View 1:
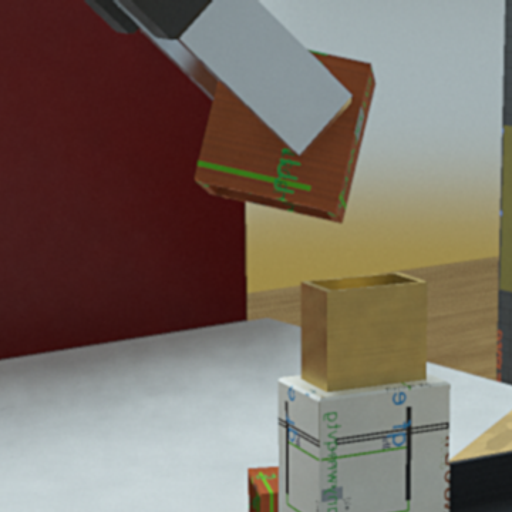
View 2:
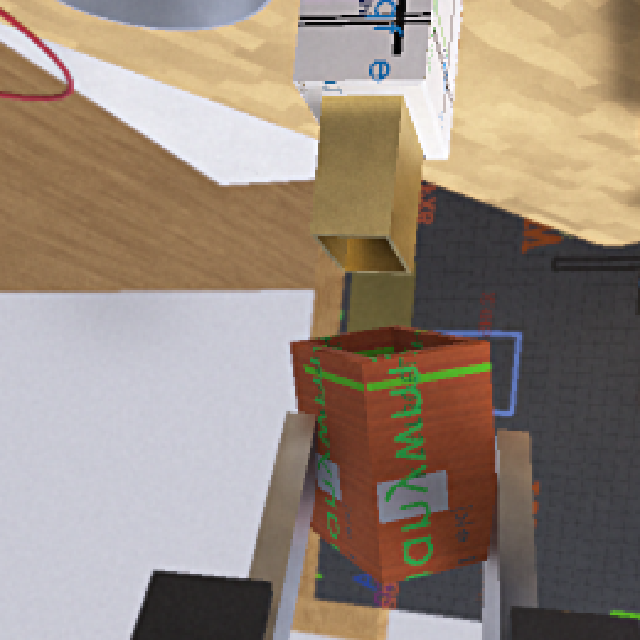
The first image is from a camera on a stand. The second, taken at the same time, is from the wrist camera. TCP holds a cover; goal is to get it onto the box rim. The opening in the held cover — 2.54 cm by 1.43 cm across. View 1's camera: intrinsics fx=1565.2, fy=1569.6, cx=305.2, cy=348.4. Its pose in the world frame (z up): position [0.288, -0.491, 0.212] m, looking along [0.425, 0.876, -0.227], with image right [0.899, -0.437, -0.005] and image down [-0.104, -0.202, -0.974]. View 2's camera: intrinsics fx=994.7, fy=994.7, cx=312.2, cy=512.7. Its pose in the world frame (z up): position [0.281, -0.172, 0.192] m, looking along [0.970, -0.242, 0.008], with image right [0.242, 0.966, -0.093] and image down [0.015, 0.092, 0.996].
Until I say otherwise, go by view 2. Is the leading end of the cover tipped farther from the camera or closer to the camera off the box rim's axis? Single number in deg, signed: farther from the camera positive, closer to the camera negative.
-17
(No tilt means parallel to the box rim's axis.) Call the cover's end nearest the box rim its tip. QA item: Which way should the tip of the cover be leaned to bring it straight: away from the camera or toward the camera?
The tip should be leaned 17° away from the camera.
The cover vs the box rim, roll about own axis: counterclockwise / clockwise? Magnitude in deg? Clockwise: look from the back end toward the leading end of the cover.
clockwise, 33 deg
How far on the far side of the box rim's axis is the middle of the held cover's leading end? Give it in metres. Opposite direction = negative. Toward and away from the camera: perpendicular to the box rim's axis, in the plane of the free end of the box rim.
-0.0191
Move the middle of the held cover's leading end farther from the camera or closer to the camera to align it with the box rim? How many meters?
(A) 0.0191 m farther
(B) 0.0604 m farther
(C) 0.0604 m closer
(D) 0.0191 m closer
A
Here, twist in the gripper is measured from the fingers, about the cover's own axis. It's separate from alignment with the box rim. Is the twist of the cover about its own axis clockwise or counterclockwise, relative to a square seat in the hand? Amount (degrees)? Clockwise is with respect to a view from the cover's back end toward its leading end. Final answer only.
clockwise, 26 deg
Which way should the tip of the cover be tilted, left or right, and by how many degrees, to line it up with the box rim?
Right, 11 degrees
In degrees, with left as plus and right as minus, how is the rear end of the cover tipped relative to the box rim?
-11°
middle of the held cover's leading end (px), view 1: [269, 202]
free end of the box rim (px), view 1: [363, 281]
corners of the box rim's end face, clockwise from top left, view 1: [300, 281], [398, 272], [427, 281], [327, 291]
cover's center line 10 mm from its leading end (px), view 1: [281, 155]
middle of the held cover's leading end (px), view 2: [381, 341]
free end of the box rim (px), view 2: [364, 255]
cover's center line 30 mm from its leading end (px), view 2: [399, 538]
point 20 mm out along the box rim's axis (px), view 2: [352, 378]
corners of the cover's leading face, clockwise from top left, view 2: [289, 341], [397, 324], [489, 340], [361, 361]
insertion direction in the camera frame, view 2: [0.09, -1.00, -0.01]
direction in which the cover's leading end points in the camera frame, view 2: [-0.11, -0.95, -0.29]
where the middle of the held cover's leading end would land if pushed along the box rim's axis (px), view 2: [392, 223]
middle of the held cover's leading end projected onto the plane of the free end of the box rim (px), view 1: [270, 283]
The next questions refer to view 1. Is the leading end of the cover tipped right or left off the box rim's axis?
left
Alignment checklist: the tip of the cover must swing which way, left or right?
right
